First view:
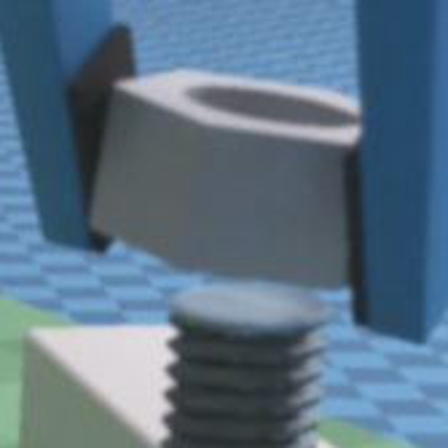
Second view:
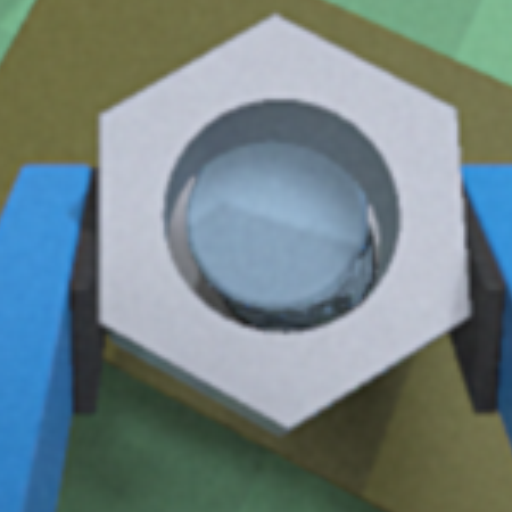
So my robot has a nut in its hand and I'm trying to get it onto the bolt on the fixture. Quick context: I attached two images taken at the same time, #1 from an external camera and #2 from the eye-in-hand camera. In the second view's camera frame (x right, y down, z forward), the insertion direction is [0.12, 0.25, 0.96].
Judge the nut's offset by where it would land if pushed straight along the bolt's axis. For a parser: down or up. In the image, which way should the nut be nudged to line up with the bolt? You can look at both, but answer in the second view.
up
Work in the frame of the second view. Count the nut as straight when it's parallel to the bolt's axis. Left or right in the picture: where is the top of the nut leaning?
Right
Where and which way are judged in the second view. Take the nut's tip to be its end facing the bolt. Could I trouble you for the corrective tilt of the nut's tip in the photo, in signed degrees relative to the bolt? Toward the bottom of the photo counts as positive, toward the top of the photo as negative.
-2°
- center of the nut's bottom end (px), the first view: (242, 248)
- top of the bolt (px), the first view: (250, 301)
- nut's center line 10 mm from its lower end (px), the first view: (263, 144)
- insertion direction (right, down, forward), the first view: [-0.02, 0.94, 0.35]
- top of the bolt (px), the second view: (275, 216)
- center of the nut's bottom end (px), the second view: (273, 245)
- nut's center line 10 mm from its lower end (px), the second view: (279, 222)
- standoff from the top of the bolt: 0.0058 m
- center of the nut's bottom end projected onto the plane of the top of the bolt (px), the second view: (278, 254)
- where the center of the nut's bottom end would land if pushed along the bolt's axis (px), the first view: (237, 307)
